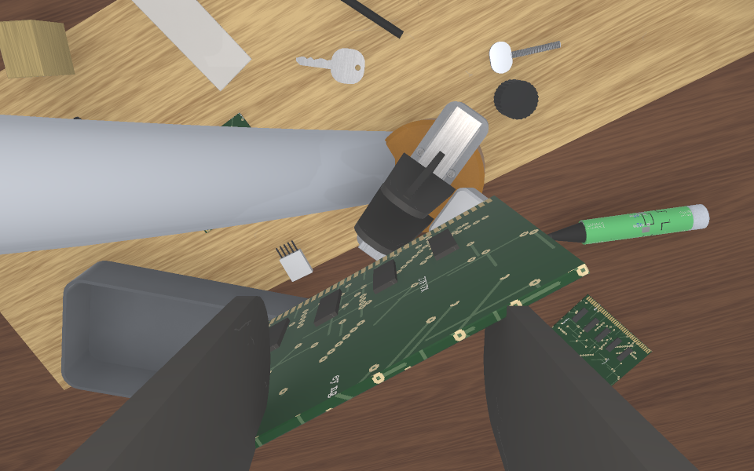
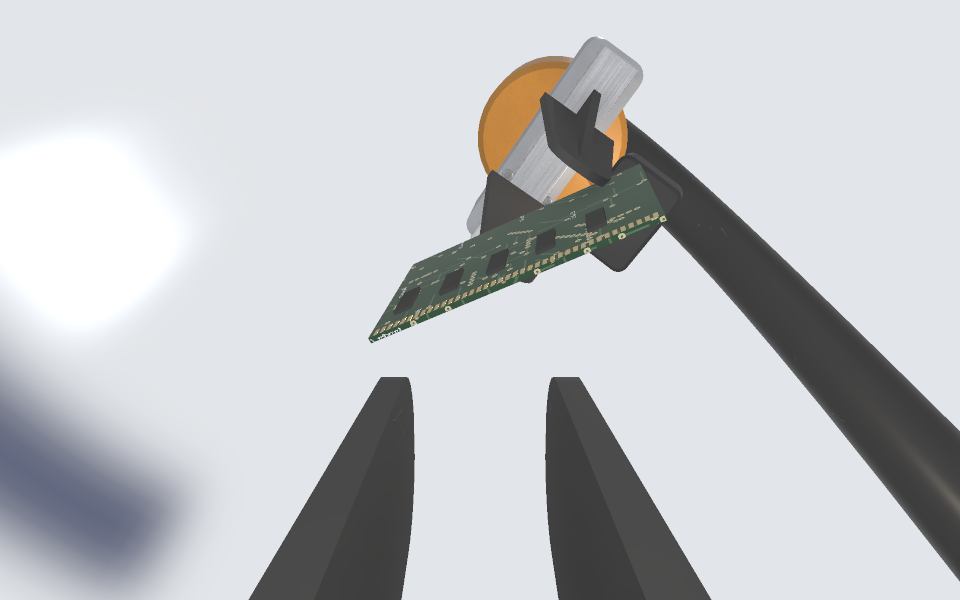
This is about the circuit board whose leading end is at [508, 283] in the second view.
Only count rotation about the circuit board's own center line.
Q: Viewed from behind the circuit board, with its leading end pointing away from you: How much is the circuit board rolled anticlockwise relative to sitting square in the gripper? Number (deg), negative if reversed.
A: 30

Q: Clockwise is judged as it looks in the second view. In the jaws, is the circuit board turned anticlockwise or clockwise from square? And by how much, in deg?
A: clockwise, 30°

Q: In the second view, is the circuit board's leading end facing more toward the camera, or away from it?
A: toward
